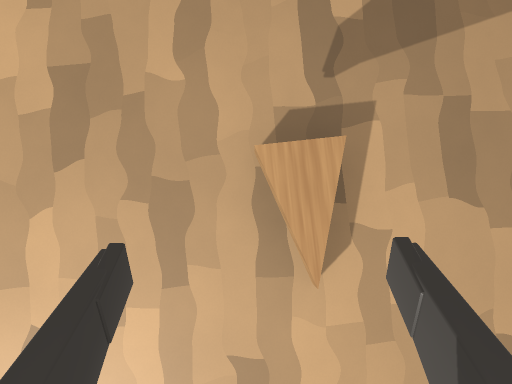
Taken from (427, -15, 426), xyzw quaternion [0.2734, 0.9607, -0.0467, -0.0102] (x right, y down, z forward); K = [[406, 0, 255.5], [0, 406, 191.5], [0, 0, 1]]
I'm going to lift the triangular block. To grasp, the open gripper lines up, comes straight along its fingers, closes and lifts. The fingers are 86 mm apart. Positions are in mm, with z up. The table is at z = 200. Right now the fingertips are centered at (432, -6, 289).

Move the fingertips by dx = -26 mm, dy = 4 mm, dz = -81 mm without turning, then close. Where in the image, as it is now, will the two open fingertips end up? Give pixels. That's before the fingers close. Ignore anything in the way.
(223, 232) and (385, 229)

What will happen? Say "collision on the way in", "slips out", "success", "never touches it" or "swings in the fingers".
success

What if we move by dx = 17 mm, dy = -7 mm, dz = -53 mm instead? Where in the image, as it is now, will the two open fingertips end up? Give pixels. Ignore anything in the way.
(126, 260) and (312, 256)

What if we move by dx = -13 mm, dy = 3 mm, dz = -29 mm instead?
(183, 246) and (396, 242)

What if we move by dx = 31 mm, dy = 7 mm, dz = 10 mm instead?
(43, 341) and (327, 335)

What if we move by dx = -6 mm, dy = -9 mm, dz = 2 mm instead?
(129, 229) and (390, 224)
